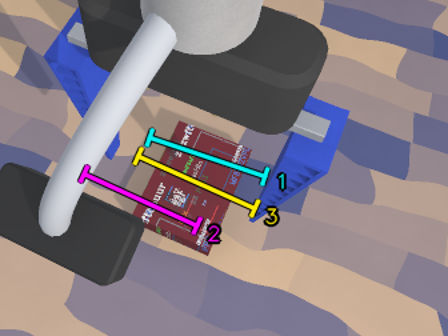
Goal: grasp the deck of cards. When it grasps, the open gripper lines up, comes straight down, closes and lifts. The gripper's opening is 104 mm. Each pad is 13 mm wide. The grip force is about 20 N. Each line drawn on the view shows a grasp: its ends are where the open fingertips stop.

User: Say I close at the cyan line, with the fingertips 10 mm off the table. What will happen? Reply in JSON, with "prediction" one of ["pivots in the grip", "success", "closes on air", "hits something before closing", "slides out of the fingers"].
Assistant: {"prediction": "success"}
